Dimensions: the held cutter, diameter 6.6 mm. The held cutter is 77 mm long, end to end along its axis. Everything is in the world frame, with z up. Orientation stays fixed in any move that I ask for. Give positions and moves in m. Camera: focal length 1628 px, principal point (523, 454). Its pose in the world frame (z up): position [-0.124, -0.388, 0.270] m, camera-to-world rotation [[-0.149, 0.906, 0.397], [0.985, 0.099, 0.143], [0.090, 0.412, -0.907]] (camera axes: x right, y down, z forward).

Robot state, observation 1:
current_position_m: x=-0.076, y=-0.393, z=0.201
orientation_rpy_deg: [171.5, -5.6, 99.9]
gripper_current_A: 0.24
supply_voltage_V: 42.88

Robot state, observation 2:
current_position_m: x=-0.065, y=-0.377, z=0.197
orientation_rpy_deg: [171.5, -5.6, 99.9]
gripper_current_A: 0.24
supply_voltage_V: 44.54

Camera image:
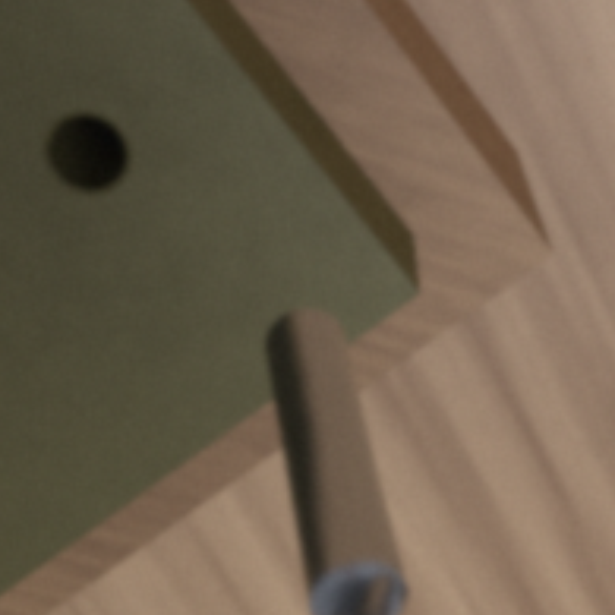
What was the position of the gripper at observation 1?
x=-0.076, y=-0.393, z=0.201
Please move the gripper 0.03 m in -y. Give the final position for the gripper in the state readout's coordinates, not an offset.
x=-0.065, y=-0.407, z=0.197
